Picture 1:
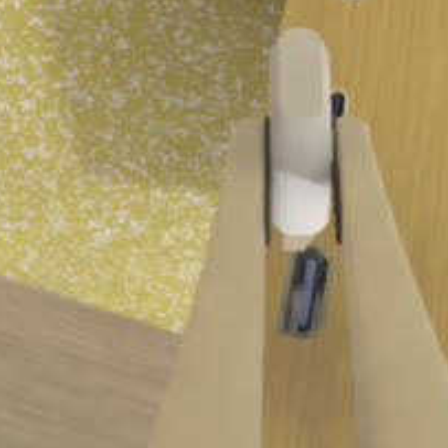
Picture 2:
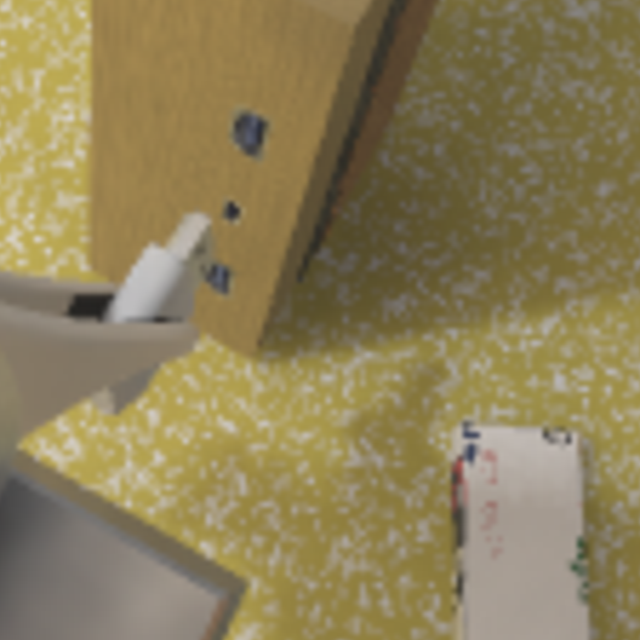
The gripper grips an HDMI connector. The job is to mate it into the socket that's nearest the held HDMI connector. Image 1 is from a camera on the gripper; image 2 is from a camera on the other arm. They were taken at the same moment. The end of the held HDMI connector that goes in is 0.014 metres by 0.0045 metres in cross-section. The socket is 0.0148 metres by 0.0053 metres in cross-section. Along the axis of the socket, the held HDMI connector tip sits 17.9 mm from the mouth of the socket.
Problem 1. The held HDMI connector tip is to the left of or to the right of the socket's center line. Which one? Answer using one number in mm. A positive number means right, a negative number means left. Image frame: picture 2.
+1.8
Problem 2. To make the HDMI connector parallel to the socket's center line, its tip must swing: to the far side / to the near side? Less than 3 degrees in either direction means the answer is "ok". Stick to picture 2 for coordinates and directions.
ok
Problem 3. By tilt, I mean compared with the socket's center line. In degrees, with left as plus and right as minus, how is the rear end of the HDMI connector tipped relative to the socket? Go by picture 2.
+2°
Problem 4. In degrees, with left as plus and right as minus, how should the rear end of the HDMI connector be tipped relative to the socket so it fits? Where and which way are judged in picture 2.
-2°
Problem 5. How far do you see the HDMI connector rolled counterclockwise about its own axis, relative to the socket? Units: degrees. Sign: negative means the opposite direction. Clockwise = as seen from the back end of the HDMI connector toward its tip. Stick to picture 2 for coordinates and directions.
+9
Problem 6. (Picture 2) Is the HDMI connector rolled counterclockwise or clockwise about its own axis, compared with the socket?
counterclockwise
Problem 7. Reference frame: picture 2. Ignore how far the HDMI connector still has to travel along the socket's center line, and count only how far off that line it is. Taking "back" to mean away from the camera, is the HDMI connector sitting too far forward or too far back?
too far back
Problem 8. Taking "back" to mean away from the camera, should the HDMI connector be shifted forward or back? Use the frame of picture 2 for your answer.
forward
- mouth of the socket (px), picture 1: (307, 289)
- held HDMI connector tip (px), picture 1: (298, 207)
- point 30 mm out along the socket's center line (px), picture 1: (304, 177)
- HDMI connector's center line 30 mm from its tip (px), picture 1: (300, 78)
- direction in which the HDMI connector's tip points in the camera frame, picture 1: [0.02, 0.57, 0.82]
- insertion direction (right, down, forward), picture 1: [0.05, 0.59, 0.81]
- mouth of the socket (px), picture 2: (249, 132)
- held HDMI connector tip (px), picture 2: (202, 232)
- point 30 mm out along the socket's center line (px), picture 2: (157, 284)
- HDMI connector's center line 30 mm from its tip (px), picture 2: (102, 388)
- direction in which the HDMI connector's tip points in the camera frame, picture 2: [0.52, -0.74, 0.43]
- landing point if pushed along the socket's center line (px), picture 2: (254, 144)
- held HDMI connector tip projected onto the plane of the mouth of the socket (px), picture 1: (300, 271)
